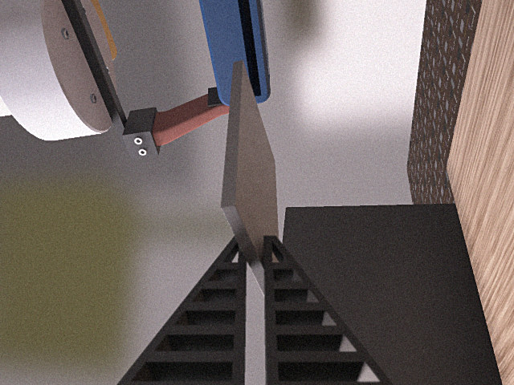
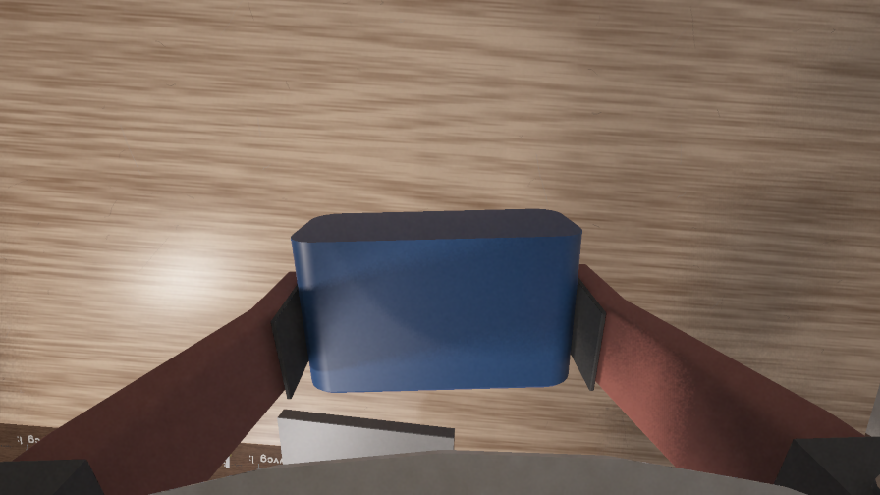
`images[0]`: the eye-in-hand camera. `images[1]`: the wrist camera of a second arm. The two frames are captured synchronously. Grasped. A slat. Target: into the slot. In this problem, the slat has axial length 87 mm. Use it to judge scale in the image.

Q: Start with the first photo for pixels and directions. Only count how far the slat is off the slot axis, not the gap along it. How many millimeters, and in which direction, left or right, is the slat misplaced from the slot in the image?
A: 3.7 mm, right
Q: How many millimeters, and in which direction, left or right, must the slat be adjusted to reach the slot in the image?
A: 3.7 mm, left
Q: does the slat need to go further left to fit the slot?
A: yes
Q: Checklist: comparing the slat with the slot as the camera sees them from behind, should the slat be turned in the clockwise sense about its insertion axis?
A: Yes
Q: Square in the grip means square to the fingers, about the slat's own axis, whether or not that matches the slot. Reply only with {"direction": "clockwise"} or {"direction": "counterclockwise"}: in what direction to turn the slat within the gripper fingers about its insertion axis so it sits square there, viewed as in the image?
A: {"direction": "clockwise"}
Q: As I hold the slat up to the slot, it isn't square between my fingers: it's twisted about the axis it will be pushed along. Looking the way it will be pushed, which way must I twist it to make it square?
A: Clockwise
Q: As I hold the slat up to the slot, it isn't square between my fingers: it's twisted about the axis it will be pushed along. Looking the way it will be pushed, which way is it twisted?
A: Counterclockwise
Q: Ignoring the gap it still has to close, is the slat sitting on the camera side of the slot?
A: No
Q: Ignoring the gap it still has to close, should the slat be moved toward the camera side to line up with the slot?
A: Yes
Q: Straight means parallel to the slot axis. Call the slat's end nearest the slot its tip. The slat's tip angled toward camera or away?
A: toward
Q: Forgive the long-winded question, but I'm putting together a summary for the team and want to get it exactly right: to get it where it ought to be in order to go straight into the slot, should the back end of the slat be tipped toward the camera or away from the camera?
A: Toward
